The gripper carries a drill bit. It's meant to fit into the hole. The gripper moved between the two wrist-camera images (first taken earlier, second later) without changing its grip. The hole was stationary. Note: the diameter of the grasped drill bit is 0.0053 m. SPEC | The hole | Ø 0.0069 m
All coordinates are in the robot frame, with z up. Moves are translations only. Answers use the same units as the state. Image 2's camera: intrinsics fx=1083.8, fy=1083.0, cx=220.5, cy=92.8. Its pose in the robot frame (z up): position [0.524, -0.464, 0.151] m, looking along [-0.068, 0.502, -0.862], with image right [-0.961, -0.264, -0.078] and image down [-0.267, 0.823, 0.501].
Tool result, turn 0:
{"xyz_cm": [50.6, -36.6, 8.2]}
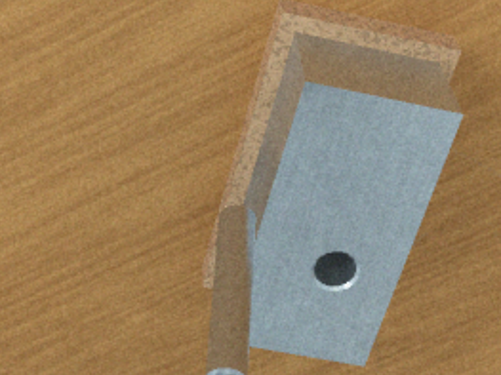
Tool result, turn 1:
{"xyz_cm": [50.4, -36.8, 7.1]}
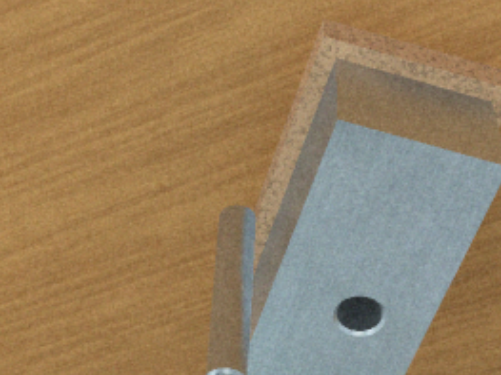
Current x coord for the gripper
50.4
